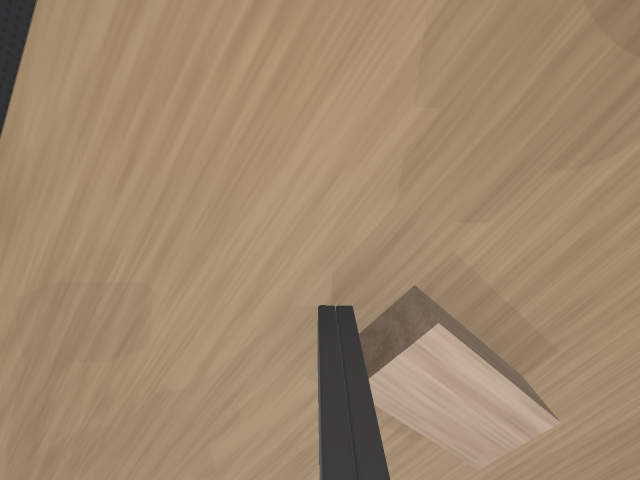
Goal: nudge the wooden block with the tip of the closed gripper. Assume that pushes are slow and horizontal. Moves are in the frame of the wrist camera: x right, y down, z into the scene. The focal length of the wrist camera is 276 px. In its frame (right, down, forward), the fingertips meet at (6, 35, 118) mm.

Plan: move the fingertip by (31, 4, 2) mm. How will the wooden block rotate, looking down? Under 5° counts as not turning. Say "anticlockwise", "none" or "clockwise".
clockwise

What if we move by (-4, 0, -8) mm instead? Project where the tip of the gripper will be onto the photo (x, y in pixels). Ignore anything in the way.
(324, 326)
